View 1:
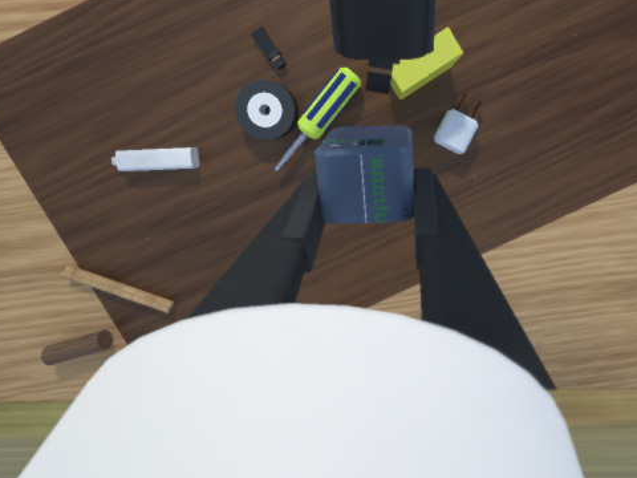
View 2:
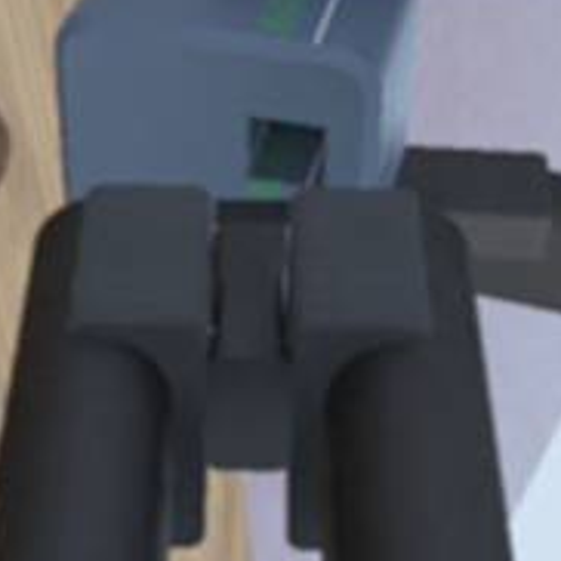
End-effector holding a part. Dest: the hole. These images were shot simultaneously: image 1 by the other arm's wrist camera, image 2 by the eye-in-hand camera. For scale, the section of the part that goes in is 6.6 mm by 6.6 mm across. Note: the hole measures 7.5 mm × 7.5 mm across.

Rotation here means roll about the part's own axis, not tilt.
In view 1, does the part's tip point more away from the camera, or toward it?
away
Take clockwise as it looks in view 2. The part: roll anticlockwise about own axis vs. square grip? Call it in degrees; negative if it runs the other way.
0
